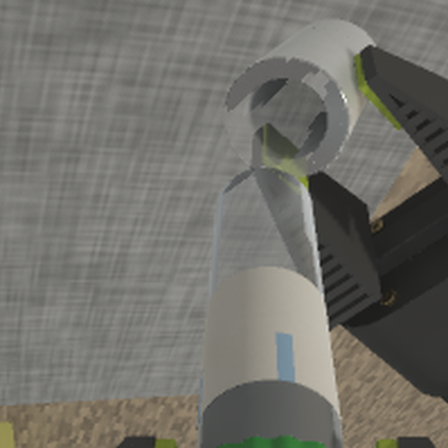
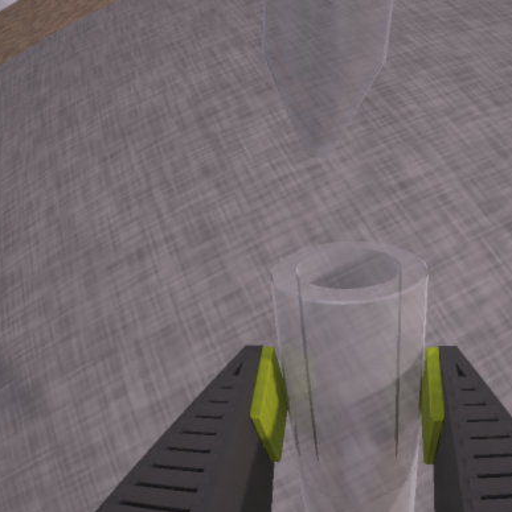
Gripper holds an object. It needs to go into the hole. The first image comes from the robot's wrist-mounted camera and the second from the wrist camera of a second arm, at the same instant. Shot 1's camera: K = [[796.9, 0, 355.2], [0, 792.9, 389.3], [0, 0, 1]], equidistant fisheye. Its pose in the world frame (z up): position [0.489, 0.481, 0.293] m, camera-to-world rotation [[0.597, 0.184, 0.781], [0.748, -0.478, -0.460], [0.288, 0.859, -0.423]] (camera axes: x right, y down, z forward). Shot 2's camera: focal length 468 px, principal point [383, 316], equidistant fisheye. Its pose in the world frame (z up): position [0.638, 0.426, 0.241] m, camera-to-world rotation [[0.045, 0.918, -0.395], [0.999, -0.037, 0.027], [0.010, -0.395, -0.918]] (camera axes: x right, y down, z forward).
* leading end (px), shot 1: [263, 176]
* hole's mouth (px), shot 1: [285, 119]
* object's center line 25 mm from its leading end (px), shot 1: [264, 236]
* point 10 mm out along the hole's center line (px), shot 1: [275, 131]
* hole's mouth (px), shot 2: [348, 266]
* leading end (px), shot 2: [317, 153]
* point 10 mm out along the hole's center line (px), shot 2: [347, 211]
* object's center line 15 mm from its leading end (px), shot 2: [324, 57]
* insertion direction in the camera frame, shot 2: [0.00, 0.88, 0.48]
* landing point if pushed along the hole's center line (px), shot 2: [323, 277]
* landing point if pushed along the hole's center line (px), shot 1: [285, 146]
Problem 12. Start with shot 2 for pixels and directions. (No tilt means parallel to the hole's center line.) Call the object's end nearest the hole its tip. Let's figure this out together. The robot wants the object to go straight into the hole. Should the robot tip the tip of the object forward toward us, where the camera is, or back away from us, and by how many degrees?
Forward toward us, 14 degrees.
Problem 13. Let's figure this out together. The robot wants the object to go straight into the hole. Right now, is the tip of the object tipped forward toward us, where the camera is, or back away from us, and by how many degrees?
Back away from us, 14 degrees.
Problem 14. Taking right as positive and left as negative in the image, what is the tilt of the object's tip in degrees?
-5°
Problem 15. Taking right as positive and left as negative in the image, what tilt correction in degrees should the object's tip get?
5°
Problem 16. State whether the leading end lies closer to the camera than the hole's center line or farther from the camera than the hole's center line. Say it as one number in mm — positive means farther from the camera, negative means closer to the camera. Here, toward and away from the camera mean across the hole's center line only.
-4
